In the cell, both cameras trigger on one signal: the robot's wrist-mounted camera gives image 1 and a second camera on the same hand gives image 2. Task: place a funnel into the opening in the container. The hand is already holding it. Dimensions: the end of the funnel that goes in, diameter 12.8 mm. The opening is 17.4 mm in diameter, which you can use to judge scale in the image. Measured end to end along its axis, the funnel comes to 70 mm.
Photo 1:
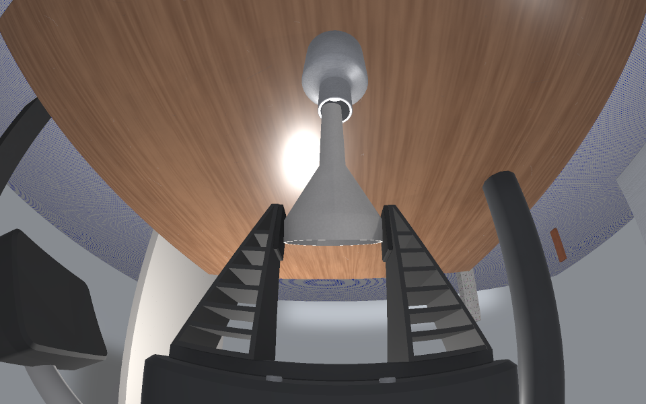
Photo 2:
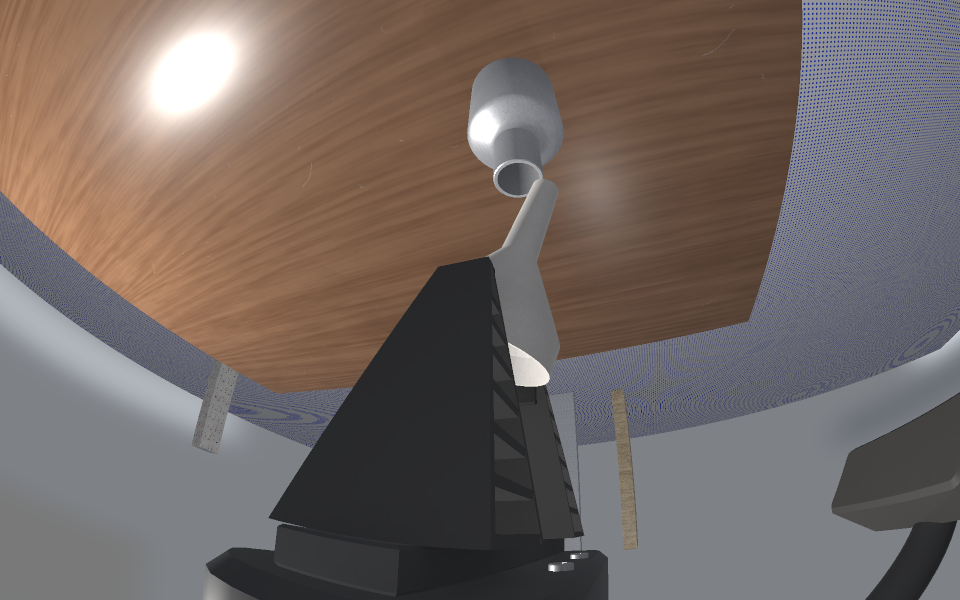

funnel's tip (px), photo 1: x=331, y=108
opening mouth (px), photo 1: x=335, y=111
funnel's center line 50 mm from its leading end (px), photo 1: x=332, y=200
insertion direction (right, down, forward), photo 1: [0.02, -0.82, 0.57]
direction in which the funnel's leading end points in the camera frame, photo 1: [0.00, -0.97, 0.23]
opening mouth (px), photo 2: x=518, y=179
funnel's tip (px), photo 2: x=545, y=188
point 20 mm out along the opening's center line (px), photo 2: x=520, y=212
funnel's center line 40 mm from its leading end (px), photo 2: x=511, y=273
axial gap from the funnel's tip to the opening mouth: 11.7 mm
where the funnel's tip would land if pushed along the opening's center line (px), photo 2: x=543, y=170
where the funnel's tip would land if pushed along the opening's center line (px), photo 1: x=331, y=96
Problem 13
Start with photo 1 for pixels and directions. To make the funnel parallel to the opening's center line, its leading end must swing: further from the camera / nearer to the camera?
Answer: further
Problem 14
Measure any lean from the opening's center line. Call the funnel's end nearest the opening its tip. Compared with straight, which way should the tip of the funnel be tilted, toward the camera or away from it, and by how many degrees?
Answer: Away from the camera, 21°
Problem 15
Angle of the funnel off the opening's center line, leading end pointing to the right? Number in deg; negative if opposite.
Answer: -1
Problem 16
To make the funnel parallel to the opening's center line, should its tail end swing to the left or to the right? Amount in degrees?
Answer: left, 1°
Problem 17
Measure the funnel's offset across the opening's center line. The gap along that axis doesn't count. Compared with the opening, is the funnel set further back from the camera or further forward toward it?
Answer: Further forward
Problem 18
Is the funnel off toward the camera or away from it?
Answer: toward
